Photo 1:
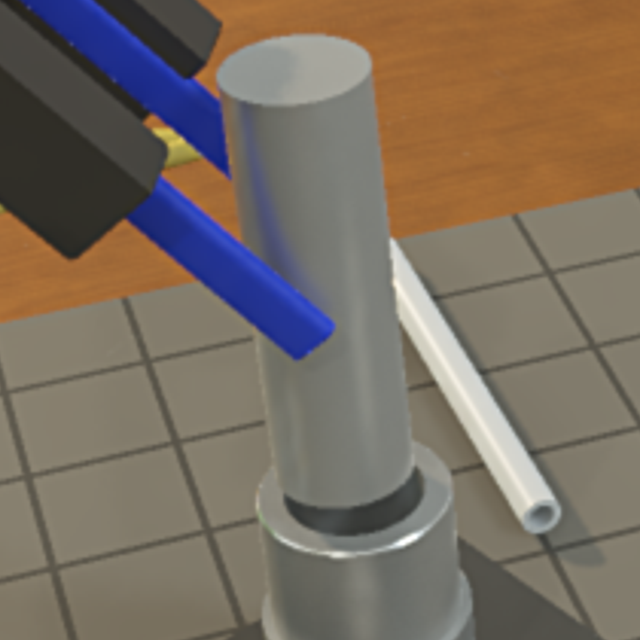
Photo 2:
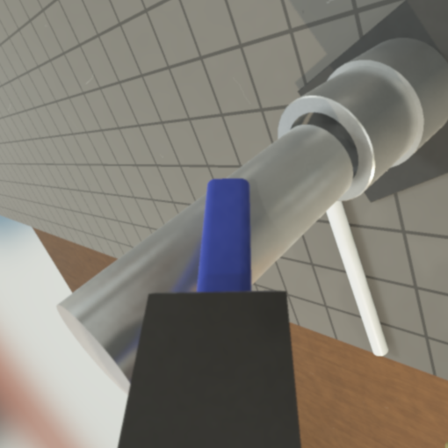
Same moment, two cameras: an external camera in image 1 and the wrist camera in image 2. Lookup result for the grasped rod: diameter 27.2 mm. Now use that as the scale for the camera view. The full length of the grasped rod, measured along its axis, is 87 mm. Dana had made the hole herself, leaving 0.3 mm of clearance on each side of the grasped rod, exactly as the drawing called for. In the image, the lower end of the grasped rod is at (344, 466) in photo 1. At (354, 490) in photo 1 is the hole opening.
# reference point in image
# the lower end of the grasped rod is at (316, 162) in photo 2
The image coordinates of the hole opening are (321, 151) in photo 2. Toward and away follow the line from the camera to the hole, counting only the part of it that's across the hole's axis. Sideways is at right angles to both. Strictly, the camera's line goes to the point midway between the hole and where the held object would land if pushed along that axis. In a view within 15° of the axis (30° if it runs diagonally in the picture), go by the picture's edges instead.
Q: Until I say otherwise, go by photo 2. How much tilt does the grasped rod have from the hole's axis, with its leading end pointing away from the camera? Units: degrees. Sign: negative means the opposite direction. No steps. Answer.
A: -1

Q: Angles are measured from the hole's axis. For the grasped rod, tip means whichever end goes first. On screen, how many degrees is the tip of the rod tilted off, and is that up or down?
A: 3°, up

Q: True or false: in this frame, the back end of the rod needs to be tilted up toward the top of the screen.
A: True

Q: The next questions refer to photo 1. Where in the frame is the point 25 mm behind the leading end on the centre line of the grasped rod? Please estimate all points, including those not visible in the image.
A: (331, 359)

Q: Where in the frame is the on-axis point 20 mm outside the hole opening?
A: (345, 409)

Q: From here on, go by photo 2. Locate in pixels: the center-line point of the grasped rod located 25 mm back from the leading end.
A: (268, 203)

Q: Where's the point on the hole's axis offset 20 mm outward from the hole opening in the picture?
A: (284, 179)

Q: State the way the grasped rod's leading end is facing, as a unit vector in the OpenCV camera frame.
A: [0.65, -0.54, 0.53]

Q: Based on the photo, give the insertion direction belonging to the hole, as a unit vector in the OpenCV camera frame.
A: [0.67, -0.50, 0.55]

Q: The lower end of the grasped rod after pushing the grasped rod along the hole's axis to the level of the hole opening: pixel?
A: (325, 155)

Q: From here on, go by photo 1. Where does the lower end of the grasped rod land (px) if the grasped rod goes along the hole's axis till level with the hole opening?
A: (347, 487)

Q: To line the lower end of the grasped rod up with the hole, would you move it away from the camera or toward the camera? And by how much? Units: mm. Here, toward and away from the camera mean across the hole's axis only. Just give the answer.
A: 1.2 mm toward

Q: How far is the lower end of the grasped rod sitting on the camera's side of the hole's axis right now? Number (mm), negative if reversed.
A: -1.2
